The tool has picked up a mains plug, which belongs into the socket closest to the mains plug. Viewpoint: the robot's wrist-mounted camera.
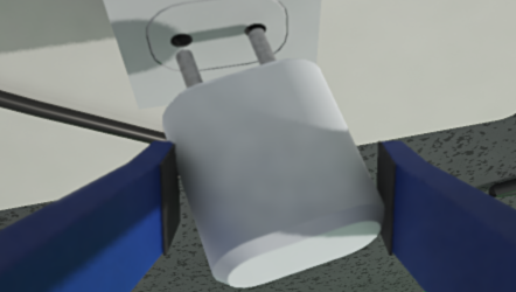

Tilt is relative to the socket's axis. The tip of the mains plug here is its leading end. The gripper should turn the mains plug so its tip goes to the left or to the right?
So the tip goes to the right.
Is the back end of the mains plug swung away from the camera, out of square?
No
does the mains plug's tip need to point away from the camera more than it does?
no
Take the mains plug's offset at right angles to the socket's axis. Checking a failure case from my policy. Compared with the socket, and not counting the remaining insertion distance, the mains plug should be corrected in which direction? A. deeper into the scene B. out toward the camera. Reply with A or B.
A
